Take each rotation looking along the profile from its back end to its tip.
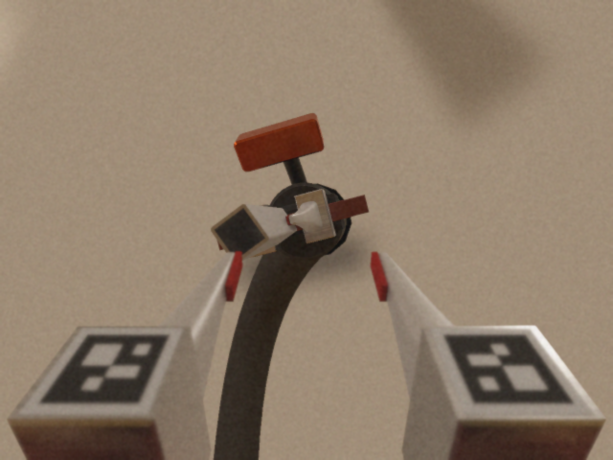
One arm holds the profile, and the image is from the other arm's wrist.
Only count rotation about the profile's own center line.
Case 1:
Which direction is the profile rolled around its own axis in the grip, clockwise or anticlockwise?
clockwise
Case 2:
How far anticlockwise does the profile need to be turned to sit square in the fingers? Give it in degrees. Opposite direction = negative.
22
